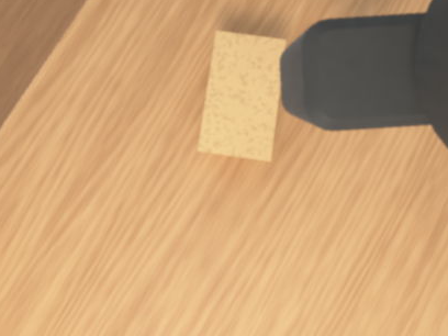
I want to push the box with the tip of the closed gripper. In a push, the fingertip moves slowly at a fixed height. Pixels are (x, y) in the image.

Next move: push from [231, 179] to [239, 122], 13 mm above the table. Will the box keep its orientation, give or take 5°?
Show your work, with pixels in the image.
In the image, it goes mostly up.
The center of mass is at [242, 97].
The push's line passes through the center of mass.
Pushing up, through the center of mass, slides it with almost no turn.
Answer: Yes
